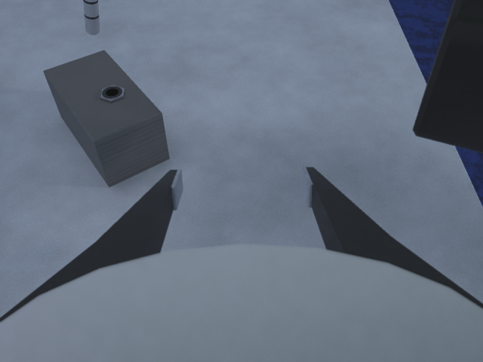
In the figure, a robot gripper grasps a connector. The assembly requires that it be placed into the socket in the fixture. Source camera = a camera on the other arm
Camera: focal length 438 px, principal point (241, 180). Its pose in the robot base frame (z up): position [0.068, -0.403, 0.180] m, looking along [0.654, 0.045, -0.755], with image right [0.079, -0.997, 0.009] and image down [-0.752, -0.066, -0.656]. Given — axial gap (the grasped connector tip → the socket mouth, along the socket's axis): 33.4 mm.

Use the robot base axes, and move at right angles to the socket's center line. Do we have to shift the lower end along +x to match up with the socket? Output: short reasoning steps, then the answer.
Move right ≈ 1.4 mm, along [0.41, -0.91, 0.00]
Move farther from the camera ≈ -2.9 mm, along [0.91, 0.41, 0.00]
x: 1.4 × 0.41 + -2.9 × 0.91 = -2.1 mm
So: No
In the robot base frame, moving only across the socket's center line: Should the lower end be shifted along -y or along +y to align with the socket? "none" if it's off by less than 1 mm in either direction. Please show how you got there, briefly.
Move right ≈ 1.4 mm, along [0.41, -0.91, 0.00]
Move farther from the camera ≈ -2.9 mm, along [0.91, 0.41, 0.00]
y: 1.4 × -0.91 + -2.9 × 0.41 = -2.5 mm
So: -y
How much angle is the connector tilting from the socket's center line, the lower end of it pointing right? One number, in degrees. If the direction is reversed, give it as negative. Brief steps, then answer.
Lower end at (92, 32)
10 mm back along its center line: (91, 13)
If it were straight, that would be at (87, 12)
The difference has a component of 3.7 px right
At about 2.27 px/mm, that's 3.7 / 2.27 = 1.6 mm
Its top leans asin(1.6 / 10) = 9° that way, so its lower end points left
So: -9
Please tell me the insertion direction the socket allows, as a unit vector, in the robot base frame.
[0.00, 0.00, -1.00]
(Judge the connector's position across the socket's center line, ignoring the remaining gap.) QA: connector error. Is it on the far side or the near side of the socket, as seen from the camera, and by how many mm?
Far side, 2.9 mm
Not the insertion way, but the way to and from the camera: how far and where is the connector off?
2.9 mm too far from the camera
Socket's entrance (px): (112, 92)
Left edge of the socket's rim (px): (105, 93)
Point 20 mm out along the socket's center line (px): (103, 59)
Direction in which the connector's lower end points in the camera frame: [-0.20, 0.60, 0.78]
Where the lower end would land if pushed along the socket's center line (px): (108, 89)
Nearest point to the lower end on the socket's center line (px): (96, 34)
